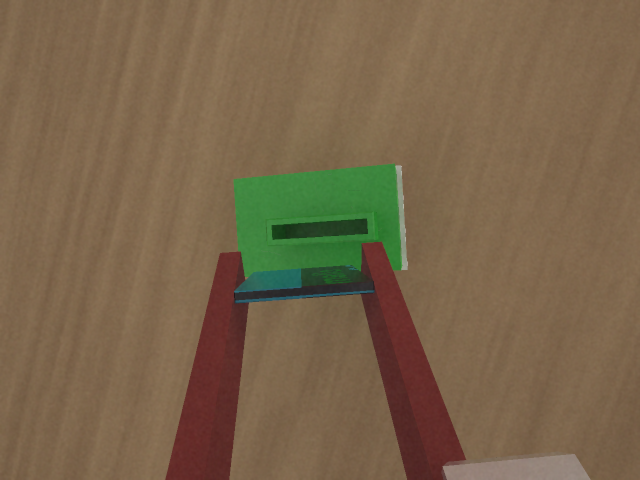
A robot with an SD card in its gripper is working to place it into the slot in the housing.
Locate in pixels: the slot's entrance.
x=318, y=229

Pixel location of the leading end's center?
x=303, y=272

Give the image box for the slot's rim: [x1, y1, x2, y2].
[271, 218, 368, 239]

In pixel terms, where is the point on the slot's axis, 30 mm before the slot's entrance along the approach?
x=285, y=230

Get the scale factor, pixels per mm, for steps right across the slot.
3.7

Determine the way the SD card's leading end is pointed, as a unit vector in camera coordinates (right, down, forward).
[-0.05, -0.03, 1.00]

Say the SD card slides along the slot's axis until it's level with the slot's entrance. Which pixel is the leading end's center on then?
x=311, y=269

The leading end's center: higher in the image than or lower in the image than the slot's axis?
Lower

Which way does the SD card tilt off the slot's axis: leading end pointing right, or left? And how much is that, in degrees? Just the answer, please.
Left, 15 deg

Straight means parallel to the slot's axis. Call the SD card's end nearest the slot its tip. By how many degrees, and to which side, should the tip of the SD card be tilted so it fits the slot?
15° to the right
